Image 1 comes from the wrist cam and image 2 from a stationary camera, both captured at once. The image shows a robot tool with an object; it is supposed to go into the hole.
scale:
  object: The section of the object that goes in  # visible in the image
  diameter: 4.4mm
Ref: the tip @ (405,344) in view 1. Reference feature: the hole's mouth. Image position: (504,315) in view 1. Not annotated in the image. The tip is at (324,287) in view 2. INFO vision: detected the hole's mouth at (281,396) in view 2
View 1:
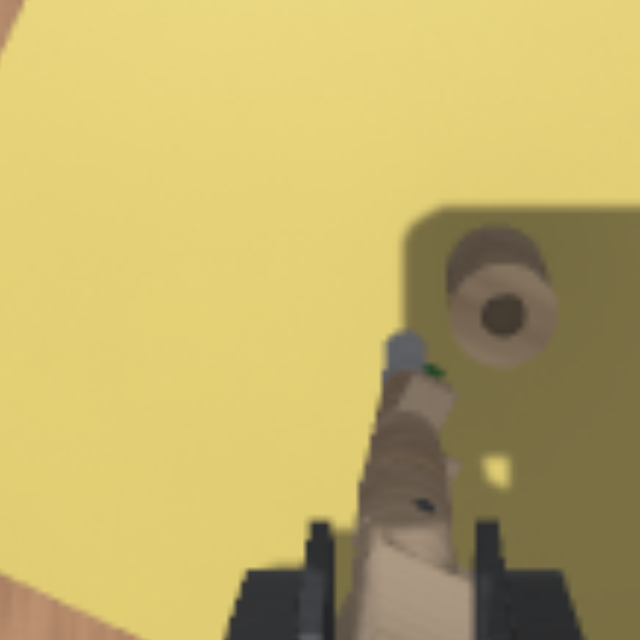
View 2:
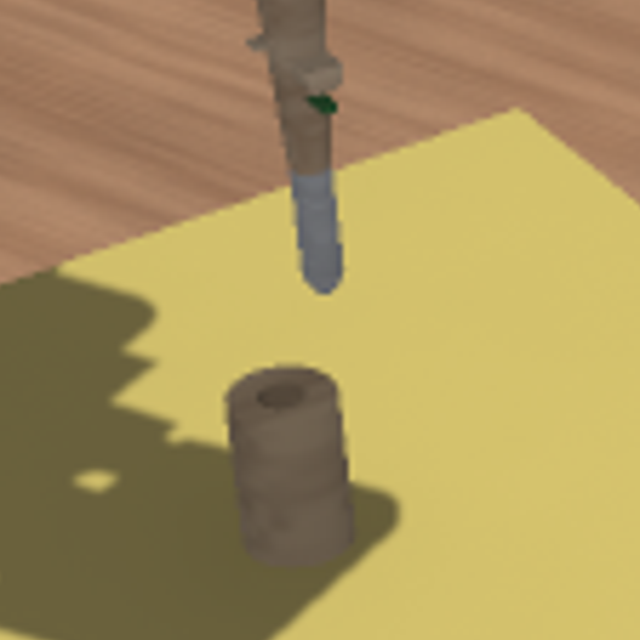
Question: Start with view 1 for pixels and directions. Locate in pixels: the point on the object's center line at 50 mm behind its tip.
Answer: (404,539)
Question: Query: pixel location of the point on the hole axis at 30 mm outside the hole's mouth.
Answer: (522,408)
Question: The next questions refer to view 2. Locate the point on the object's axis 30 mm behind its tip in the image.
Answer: (295,39)
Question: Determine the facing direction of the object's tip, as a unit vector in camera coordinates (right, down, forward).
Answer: [-0.03, 0.81, 0.59]
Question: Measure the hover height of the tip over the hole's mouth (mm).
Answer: 7 mm
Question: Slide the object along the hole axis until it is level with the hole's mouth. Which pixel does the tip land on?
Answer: (331,343)
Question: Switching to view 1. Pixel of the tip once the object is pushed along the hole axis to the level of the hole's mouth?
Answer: (405,325)
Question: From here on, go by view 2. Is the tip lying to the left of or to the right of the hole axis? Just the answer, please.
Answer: Right
